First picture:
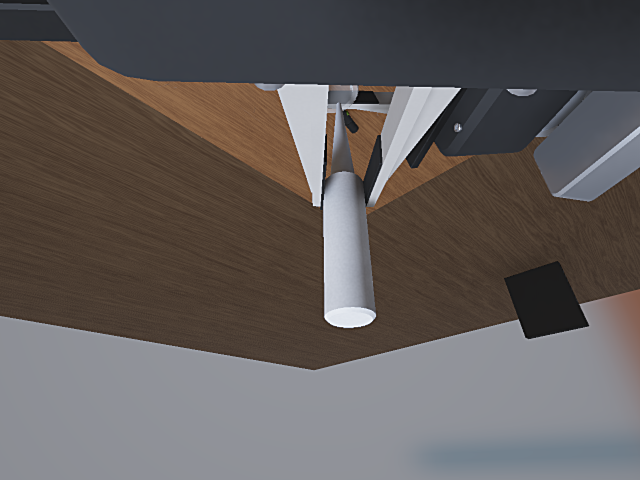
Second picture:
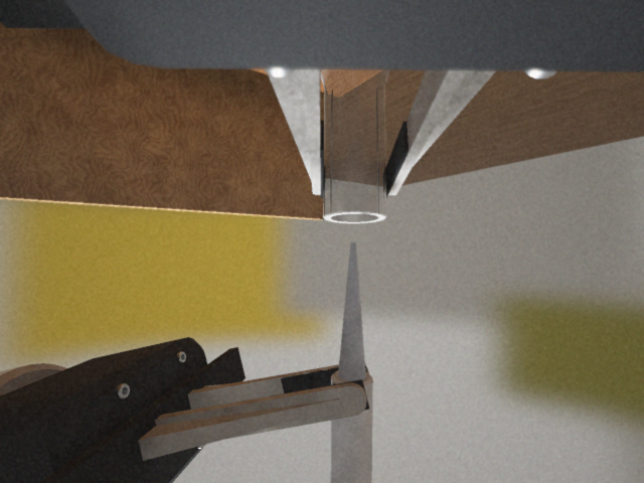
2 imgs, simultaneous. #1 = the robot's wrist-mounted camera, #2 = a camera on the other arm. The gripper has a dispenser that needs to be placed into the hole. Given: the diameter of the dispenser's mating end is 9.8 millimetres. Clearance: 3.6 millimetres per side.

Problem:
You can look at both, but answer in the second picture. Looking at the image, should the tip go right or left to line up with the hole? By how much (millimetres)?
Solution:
0 mm
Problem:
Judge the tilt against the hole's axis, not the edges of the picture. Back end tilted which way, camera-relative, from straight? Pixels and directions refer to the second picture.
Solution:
Away from the camera.
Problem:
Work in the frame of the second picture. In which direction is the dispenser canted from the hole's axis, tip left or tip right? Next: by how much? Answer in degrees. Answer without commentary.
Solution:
1 degree right
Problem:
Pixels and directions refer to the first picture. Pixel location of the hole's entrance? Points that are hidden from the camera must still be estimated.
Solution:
(334, 93)
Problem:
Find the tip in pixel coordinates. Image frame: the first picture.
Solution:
(338, 104)
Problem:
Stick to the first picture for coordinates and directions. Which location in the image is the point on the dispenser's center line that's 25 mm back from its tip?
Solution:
(340, 143)
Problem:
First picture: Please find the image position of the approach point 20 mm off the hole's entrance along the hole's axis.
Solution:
(341, 122)
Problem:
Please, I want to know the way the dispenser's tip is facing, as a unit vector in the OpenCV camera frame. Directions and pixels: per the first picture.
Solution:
[0.00, -0.84, 0.54]
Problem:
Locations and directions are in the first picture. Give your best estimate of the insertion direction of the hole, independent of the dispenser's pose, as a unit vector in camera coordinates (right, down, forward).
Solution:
[-0.12, -0.85, 0.52]
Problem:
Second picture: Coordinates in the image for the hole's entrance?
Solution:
(354, 218)
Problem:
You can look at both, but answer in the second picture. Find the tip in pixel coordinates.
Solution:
(353, 241)
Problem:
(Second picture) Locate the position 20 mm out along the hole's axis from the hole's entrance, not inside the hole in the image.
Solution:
(354, 275)
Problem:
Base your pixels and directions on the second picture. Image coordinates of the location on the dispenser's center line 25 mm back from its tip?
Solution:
(352, 313)
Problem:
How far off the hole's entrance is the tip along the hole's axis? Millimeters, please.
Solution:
8 mm
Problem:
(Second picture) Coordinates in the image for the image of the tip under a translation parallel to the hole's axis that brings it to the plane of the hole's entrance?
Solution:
(353, 218)
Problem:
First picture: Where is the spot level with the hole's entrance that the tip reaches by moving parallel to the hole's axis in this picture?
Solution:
(336, 92)
